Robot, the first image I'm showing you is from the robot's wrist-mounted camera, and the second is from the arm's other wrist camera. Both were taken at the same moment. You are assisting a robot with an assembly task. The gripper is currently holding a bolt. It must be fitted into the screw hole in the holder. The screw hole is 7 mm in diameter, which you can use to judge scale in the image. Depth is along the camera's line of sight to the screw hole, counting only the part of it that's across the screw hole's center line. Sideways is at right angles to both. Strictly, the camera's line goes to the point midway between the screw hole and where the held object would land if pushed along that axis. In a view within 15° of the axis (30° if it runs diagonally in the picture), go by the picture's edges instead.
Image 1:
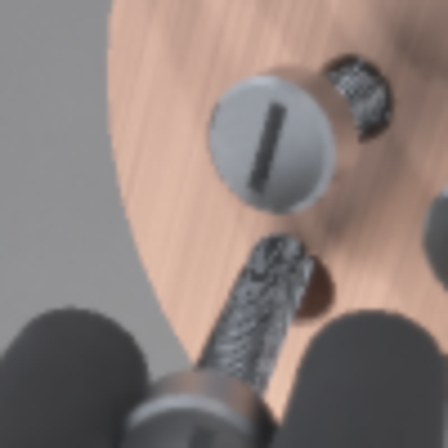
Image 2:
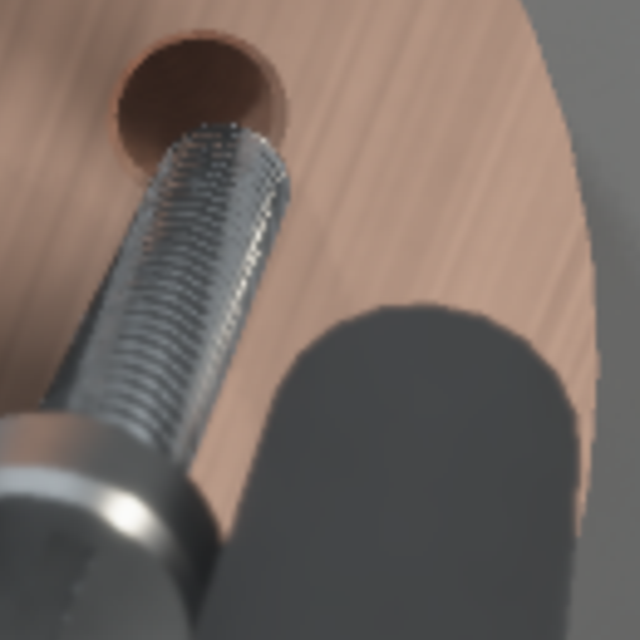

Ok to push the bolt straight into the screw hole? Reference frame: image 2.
No. Tilt the bolt's back end 16° to the right and 9° further from the camera, pivoting on its tip. Shift the bolt 3 mm nearer to the camera. Then slide it straight in.
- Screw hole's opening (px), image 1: (297,286)
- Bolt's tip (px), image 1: (280,261)
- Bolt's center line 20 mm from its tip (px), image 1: (246,341)
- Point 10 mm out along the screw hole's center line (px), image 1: (248,324)
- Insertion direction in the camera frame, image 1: [0.32, -0.32, 0.89]
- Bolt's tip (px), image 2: (224,183)
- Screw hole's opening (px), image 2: (198,117)
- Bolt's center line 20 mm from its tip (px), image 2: (152,352)
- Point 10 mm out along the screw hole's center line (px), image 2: (240,190)
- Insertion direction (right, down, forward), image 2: [-0.32, -0.32, 0.89]
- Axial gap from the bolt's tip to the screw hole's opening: 1 mm
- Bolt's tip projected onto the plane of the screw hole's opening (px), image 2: (220,176)
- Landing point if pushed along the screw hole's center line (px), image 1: (285,257)
